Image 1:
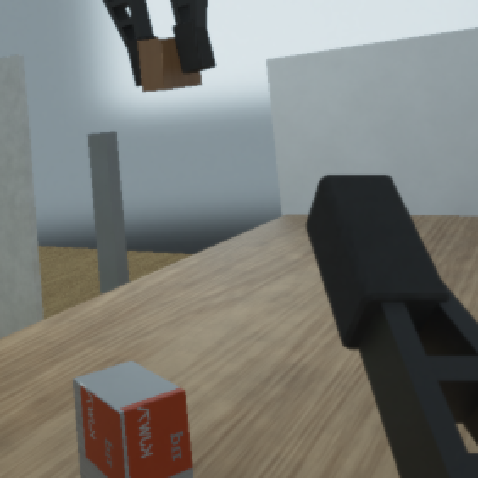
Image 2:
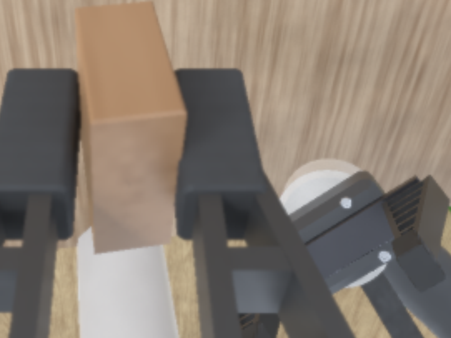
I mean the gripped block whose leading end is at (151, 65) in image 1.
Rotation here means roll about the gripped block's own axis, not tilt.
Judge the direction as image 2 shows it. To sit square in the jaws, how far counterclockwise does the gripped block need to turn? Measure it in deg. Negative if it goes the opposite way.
-9

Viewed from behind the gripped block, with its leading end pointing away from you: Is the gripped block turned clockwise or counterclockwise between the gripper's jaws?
counterclockwise

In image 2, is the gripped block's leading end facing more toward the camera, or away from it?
away

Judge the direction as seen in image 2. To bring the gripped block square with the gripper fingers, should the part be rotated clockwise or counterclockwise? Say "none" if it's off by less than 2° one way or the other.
clockwise
